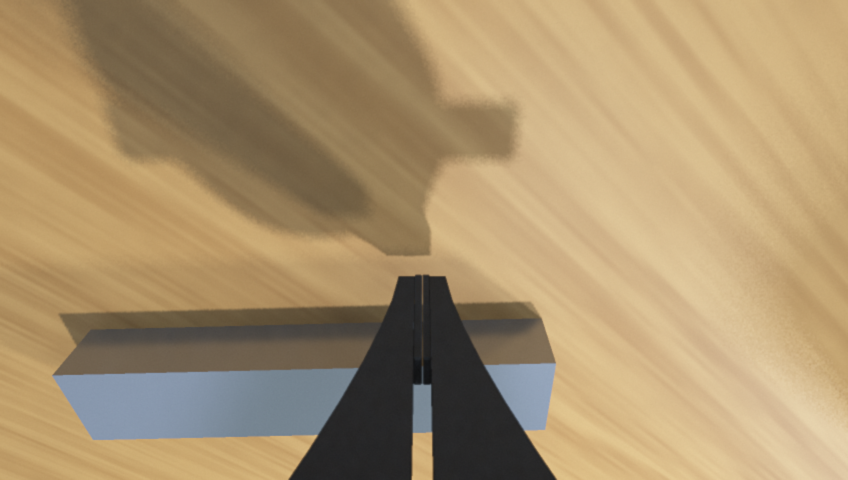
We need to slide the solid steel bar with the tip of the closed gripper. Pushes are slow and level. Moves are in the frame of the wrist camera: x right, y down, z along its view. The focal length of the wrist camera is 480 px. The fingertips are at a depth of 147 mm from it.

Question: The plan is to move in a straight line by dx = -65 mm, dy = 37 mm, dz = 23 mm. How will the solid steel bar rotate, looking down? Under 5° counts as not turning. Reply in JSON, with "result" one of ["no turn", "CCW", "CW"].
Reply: {"result": "CCW"}

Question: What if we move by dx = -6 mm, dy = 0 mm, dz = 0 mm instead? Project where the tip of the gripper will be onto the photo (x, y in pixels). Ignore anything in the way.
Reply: (402, 286)
